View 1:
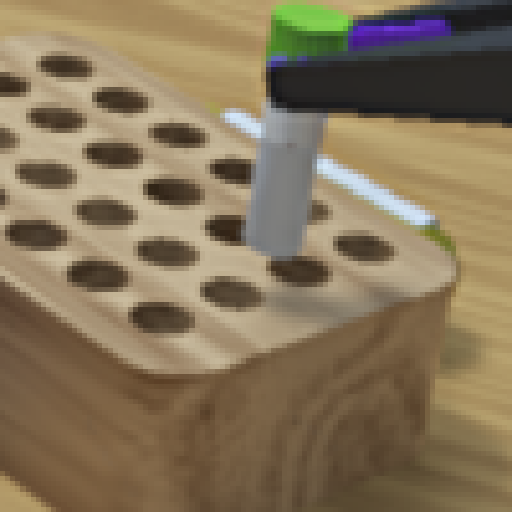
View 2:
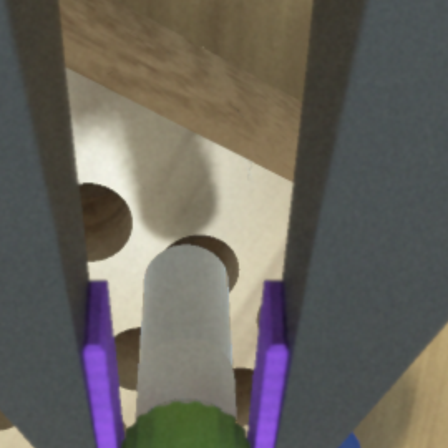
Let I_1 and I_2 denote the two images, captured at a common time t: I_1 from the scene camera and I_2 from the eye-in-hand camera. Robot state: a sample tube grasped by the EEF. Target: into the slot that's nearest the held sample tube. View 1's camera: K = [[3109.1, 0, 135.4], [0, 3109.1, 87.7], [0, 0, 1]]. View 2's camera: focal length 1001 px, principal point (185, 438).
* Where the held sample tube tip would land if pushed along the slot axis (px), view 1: (264, 295)
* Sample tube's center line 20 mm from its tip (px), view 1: (290, 140)
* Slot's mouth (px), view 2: (197, 272)
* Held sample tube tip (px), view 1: (272, 246)
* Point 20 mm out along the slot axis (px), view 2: (212, 356)
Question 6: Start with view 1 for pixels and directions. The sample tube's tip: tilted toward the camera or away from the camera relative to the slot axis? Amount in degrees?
Toward, 5 degrees
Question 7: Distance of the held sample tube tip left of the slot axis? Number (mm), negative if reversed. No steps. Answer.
-6
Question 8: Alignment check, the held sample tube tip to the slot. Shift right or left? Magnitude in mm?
Left, 6 mm
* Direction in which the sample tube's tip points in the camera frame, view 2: [0.00, -0.66, 0.75]
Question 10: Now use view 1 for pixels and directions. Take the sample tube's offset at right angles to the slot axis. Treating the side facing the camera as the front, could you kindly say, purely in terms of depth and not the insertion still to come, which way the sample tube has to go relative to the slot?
Toward the front
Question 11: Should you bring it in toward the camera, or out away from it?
In toward the camera
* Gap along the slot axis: 10 mm
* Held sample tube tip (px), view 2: (185, 278)
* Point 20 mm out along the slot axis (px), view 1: (247, 193)
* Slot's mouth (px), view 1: (231, 293)
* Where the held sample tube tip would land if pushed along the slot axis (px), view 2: (179, 239)
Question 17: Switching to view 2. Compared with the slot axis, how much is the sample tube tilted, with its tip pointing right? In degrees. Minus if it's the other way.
5
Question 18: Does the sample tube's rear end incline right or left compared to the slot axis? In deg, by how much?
Left, 5 degrees
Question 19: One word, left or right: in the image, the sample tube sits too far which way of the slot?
left
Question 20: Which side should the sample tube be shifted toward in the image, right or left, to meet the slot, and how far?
Right, 2 mm
